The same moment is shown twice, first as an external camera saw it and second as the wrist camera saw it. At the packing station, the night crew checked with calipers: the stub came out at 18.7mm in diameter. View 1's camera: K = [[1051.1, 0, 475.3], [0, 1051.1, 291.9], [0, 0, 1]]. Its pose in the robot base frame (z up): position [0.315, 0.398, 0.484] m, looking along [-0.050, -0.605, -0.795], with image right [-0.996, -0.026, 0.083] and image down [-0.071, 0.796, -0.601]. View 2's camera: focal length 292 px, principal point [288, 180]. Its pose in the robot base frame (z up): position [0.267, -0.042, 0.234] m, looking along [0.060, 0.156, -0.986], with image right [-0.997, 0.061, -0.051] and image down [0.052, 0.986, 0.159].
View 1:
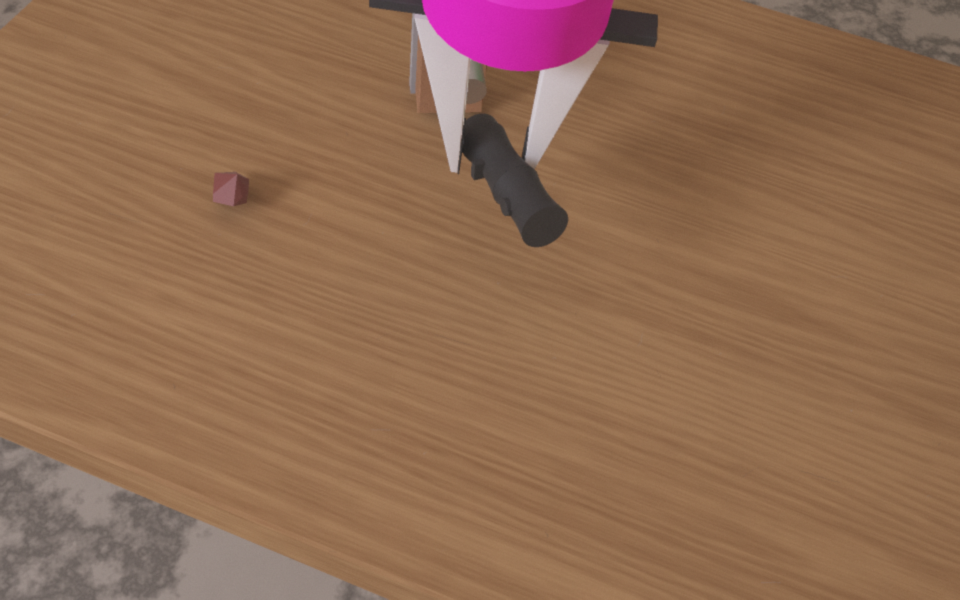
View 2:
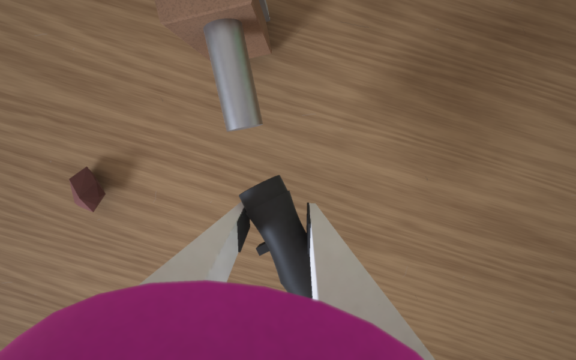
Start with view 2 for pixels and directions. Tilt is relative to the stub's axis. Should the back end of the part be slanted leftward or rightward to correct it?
It should be slanted leftward.
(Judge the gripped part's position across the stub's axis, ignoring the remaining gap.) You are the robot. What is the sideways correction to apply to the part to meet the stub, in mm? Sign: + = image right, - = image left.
-0.9 mm
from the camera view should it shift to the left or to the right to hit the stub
to the left
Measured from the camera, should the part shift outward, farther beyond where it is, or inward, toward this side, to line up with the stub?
Inward
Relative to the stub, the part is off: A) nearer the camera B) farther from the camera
B
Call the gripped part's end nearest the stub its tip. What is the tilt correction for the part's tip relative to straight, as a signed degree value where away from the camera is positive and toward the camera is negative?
-12°
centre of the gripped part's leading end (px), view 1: [476, 132]
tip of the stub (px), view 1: [470, 91]
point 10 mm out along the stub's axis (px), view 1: [471, 104]
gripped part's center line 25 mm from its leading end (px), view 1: [495, 158]
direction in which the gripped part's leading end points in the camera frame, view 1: [-0.40, -0.65, 0.65]
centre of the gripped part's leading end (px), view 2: [259, 185]
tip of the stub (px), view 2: [244, 128]
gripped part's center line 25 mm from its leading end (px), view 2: [280, 227]
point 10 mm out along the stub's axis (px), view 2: [249, 147]
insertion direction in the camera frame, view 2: [-0.20, -0.97, -0.15]
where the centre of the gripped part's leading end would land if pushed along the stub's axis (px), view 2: [246, 127]
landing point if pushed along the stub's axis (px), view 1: [470, 93]
